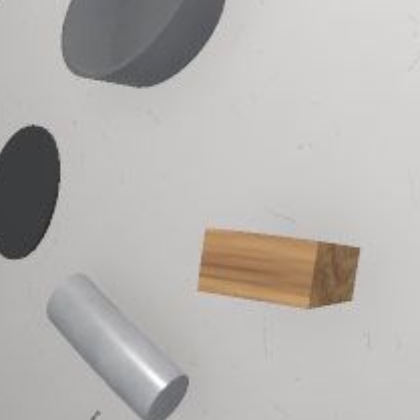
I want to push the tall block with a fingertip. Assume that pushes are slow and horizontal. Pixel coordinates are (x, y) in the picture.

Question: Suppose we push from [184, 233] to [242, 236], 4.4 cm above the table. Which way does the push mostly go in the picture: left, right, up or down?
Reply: right

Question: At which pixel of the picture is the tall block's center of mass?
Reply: [283, 266]

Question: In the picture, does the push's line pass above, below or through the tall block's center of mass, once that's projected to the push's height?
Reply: Above it

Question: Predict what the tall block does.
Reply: It slides, and turns clockwise by about 10° (seen from above).
